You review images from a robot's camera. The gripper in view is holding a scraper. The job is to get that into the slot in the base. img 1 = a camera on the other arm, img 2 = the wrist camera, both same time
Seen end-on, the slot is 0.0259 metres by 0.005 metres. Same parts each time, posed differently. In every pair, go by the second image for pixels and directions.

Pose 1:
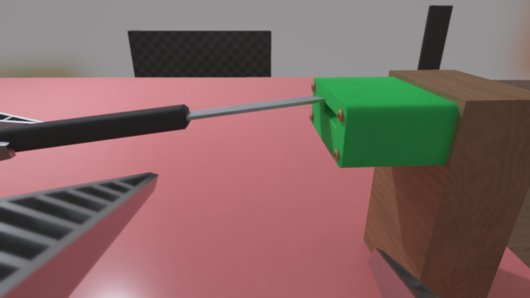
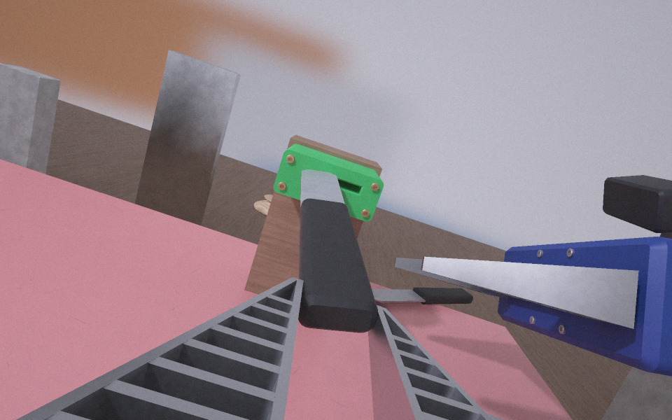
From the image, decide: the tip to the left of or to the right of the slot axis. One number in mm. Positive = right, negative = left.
-16
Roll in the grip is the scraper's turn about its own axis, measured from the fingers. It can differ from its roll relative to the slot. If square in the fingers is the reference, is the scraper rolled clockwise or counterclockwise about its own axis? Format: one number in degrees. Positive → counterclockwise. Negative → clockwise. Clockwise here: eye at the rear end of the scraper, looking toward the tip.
10
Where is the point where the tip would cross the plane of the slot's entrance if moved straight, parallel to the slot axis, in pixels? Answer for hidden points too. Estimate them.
(318, 171)
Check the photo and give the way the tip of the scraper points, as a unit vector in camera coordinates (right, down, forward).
[-0.08, -0.35, 0.93]

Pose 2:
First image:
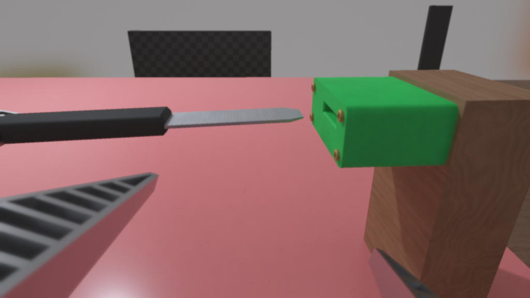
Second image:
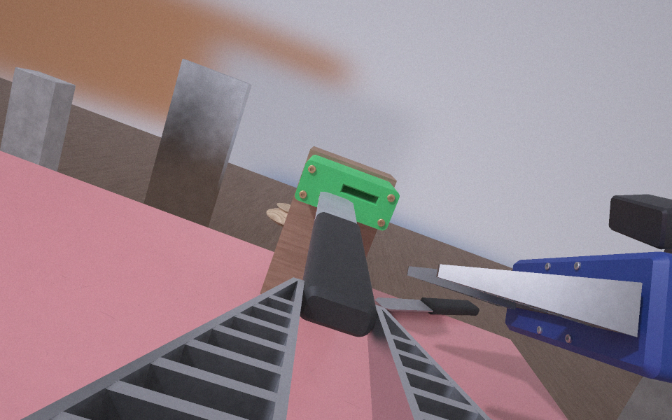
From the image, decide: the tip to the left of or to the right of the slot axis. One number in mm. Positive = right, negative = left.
-16
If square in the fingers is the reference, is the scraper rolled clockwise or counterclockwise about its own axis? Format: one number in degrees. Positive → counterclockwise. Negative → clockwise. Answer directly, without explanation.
0
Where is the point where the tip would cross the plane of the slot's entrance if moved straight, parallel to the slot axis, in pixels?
(336, 193)
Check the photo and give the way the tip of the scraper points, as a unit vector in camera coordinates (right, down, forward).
[0.00, -0.24, 0.97]

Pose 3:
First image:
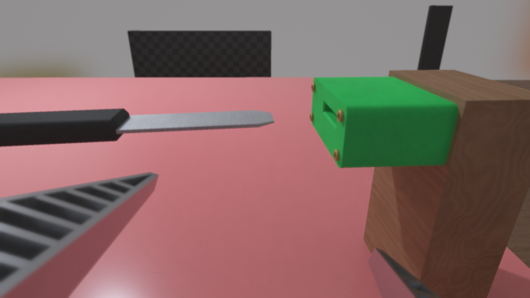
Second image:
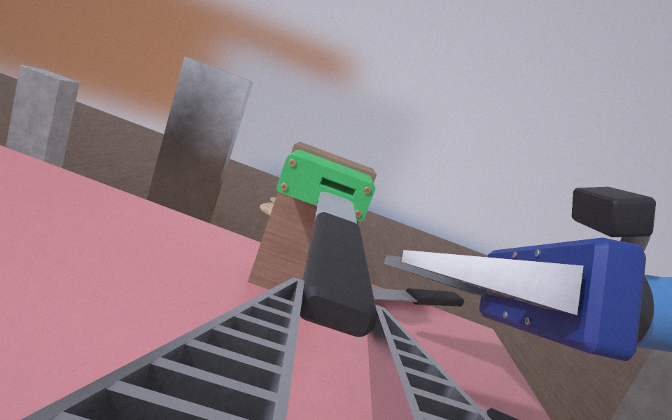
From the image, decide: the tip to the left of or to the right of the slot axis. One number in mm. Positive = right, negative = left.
0
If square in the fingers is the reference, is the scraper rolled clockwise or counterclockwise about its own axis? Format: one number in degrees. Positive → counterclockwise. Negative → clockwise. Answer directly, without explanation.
0
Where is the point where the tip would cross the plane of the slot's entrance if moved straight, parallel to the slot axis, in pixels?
(337, 188)
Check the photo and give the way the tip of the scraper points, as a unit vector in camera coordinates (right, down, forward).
[0.00, -0.24, 0.97]

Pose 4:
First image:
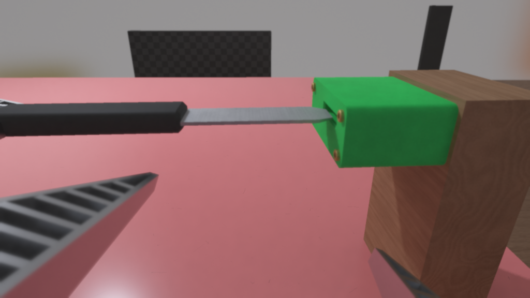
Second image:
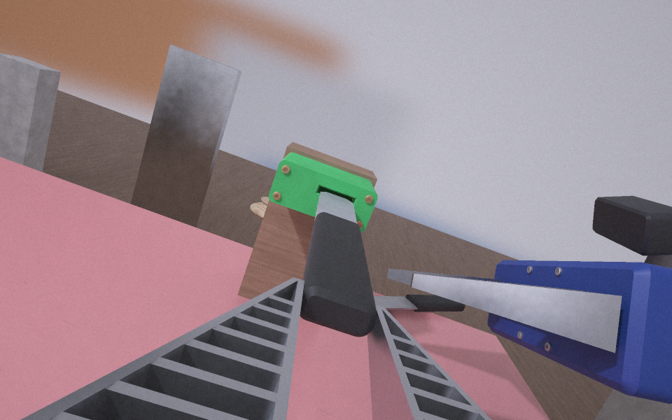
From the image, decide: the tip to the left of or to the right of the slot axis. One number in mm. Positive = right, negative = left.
0
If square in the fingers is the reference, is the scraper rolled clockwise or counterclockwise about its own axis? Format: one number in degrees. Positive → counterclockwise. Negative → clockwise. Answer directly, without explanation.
0
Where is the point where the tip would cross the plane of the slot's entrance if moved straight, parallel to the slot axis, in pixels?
(336, 196)
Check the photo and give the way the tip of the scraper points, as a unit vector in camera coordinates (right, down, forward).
[0.00, -0.24, 0.97]

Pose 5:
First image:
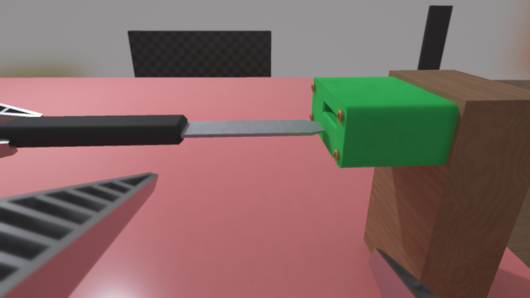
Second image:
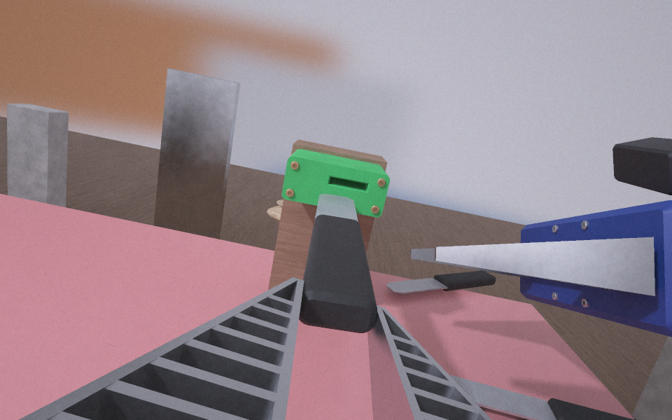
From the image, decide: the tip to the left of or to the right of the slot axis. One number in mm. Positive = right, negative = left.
-8
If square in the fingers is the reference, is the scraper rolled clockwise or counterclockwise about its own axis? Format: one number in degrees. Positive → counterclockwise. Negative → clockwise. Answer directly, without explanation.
10
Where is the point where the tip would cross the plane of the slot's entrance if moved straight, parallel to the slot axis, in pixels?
(336, 195)
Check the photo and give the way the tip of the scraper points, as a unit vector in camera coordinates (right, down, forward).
[0.00, -0.24, 0.97]
